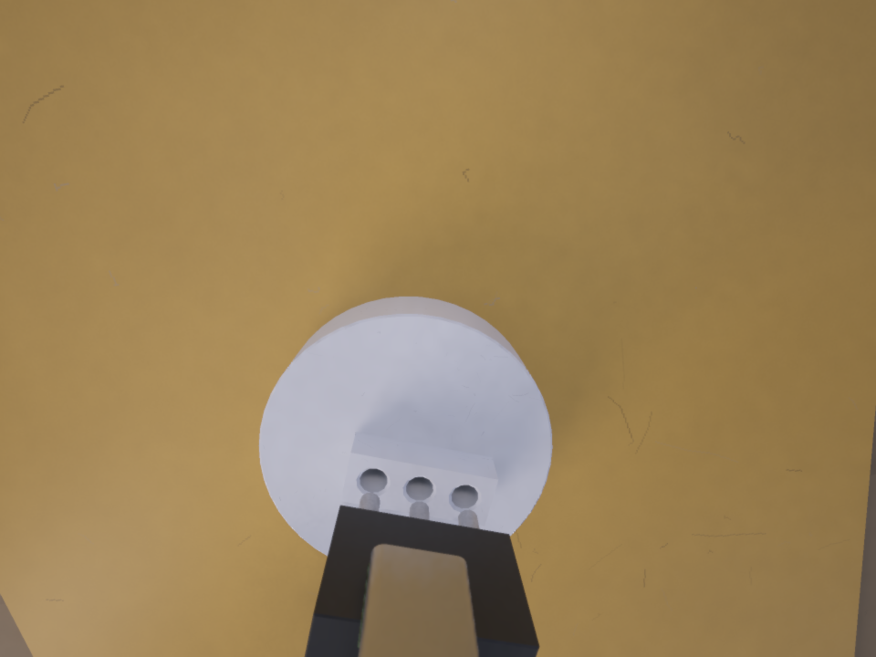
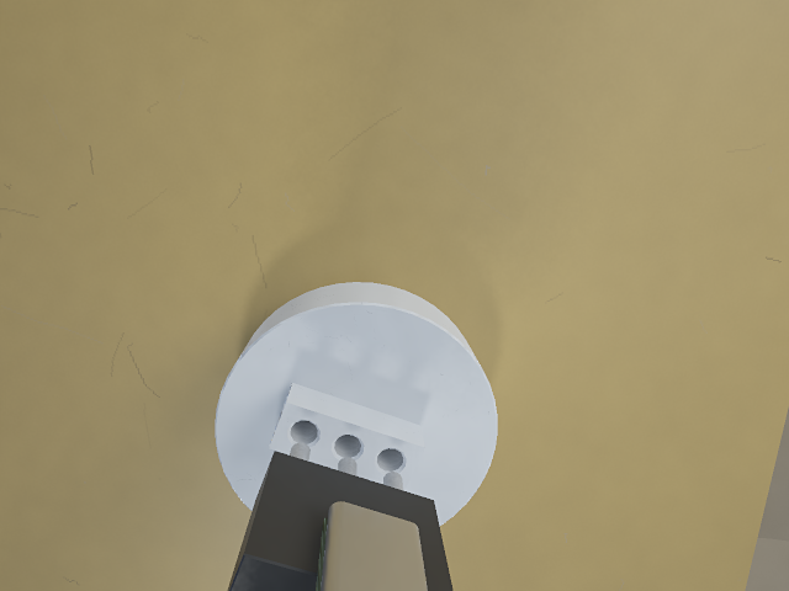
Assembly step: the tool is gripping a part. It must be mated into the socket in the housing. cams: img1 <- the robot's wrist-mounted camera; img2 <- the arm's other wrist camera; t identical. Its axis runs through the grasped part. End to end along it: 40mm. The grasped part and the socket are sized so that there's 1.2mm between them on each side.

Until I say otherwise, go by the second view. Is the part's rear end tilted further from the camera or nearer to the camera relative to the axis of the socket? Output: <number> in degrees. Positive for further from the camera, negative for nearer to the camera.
0

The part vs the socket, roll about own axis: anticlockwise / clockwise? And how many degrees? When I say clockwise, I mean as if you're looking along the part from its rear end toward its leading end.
0°

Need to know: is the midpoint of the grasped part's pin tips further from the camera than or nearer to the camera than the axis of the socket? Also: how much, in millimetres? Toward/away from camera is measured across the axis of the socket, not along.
0 mm

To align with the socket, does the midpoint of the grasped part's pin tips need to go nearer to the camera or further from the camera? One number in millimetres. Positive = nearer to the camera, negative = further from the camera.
0
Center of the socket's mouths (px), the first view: [419, 490]
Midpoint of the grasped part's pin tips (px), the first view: [419, 509]
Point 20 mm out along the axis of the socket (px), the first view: [420, 545]
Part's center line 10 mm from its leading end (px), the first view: [419, 538]
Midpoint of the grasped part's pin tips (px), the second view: [347, 465]
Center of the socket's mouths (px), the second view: [347, 448]
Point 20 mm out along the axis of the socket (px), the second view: [344, 501]
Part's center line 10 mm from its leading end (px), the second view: [346, 493]
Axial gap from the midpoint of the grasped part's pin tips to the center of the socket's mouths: 8 mm
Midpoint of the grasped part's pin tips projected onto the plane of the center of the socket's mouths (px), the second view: [348, 447]
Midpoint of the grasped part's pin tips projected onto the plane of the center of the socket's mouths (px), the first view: [419, 491]
